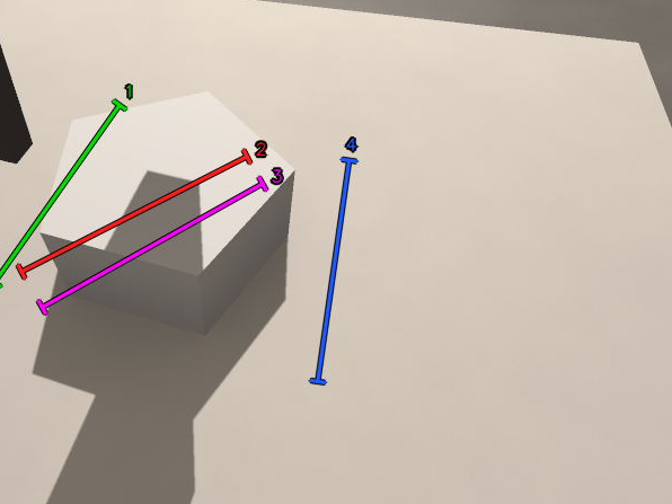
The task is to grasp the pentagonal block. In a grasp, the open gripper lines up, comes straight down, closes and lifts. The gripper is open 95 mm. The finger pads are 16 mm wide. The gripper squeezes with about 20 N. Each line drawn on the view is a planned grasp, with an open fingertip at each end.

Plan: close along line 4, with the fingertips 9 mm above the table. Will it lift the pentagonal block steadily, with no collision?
No
